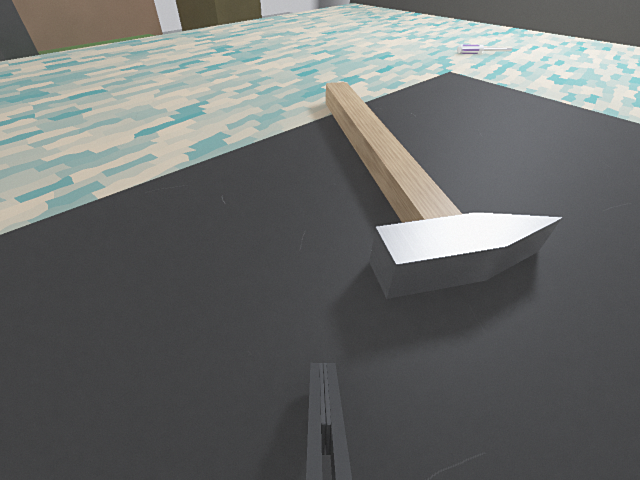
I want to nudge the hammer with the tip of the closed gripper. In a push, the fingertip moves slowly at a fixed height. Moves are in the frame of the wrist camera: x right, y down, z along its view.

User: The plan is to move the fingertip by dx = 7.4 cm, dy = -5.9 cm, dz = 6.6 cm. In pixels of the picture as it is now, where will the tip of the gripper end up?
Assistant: (439, 236)

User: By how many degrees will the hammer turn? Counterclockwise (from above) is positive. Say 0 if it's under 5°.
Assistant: 0

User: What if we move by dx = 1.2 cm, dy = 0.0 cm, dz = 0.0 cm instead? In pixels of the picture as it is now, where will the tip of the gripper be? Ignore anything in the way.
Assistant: (350, 373)
